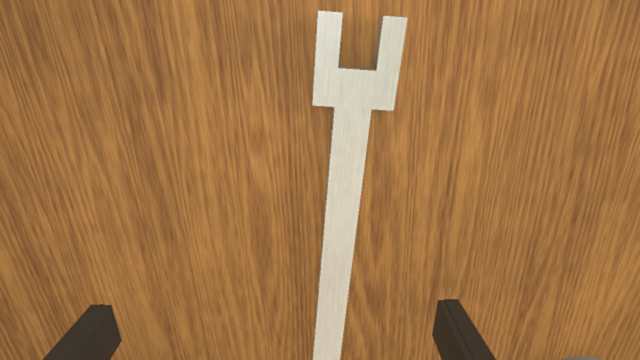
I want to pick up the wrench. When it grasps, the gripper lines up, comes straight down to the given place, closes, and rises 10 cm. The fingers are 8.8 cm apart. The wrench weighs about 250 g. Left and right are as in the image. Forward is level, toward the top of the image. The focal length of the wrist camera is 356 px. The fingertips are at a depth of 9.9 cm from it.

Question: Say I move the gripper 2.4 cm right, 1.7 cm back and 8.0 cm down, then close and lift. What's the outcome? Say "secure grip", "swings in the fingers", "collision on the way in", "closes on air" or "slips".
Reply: secure grip

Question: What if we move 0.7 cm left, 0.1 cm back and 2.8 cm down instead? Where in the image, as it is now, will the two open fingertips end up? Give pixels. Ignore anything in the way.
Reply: (137, 263) and (389, 260)
